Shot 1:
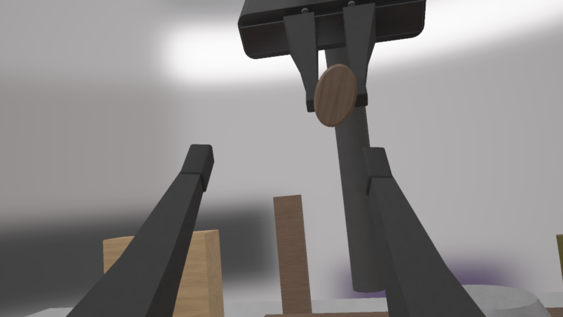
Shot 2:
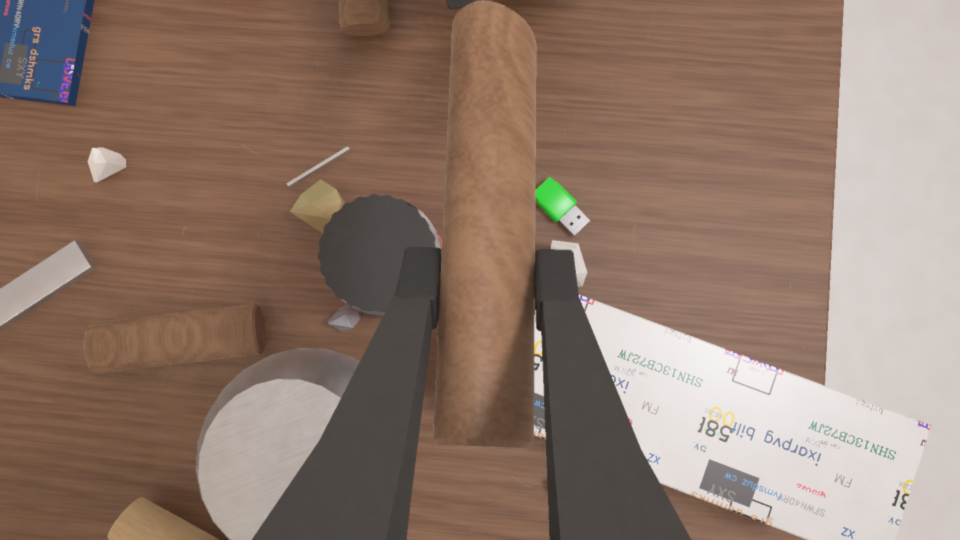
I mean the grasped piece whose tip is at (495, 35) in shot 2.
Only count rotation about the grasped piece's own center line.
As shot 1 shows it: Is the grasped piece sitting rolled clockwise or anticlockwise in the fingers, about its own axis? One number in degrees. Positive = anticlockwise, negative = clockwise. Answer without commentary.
-17

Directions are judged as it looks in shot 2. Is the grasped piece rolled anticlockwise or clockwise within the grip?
Anticlockwise

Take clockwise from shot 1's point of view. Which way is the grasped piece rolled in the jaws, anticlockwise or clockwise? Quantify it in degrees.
17 degrees clockwise

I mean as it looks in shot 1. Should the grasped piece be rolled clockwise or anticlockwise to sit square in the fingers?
Anticlockwise

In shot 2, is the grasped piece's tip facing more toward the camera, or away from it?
Away
